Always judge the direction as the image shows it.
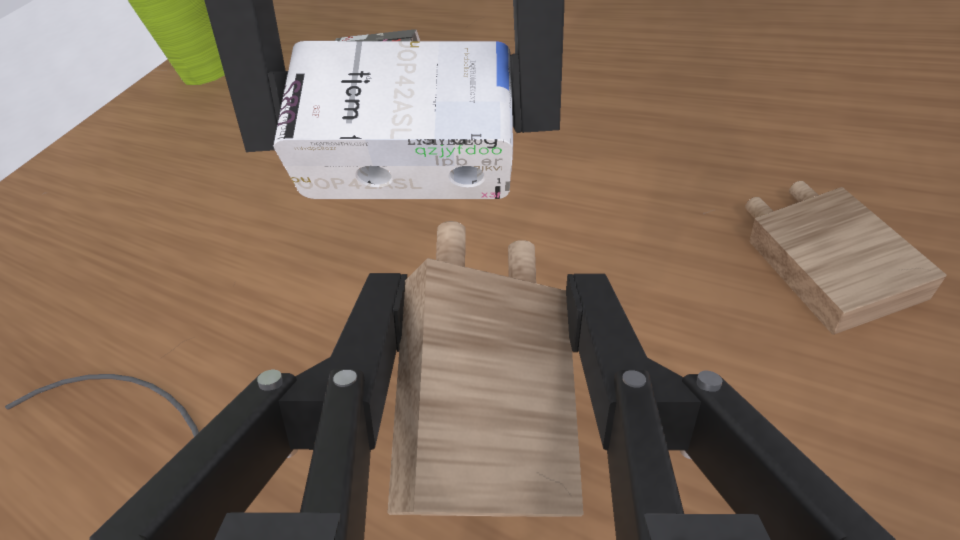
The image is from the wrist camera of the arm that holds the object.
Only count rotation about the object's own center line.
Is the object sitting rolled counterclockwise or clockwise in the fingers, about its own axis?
Clockwise
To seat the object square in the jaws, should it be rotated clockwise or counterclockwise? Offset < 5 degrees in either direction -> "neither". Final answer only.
Counterclockwise
